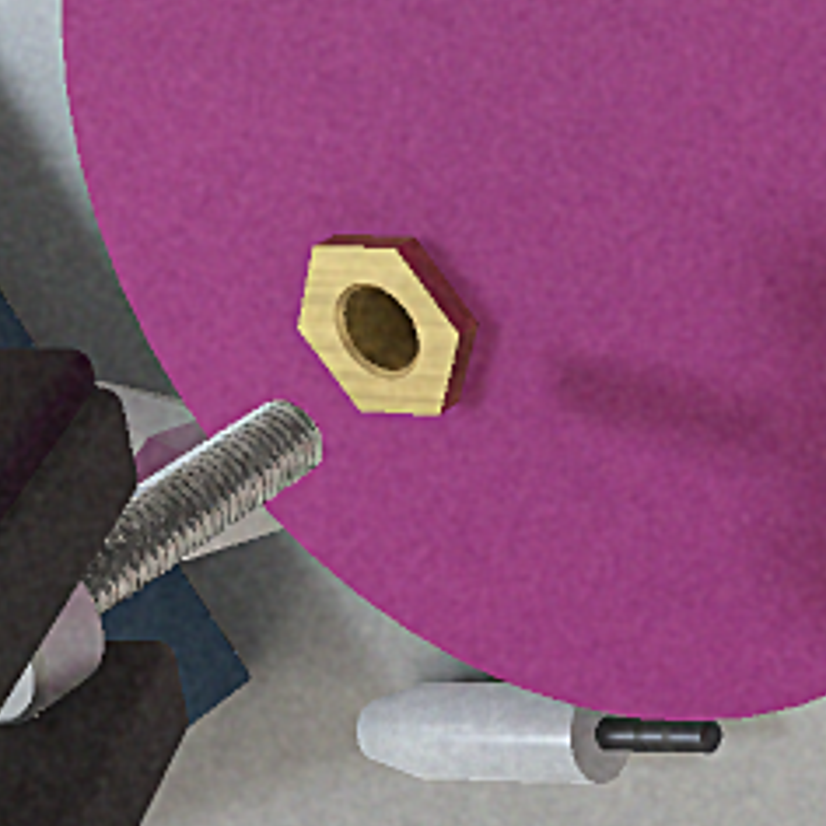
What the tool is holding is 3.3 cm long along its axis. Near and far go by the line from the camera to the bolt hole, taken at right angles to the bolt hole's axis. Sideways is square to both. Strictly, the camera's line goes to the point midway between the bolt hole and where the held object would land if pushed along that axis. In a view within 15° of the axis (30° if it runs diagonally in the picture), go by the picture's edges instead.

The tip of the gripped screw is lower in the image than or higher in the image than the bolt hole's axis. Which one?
Lower

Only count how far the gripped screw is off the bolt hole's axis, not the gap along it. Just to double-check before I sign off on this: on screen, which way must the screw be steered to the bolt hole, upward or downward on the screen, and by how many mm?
Upward, 3.1 mm

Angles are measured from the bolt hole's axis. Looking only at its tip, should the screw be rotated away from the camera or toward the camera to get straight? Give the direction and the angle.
Toward the camera, 3.0°

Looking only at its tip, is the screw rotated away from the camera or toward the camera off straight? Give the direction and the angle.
Away from the camera, 3.0°
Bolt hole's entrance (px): (376,331)
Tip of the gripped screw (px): (292,434)
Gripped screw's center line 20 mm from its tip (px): (108,556)
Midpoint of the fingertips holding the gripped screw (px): (66,565)
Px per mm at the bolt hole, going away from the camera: 8.8
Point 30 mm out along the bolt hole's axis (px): (106,500)
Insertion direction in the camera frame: [0.43, -0.46, 0.78]
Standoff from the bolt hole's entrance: 0.0140 m
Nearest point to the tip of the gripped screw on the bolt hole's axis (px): (260,404)
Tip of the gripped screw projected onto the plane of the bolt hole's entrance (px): (406,360)
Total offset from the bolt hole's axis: 0.0032 m
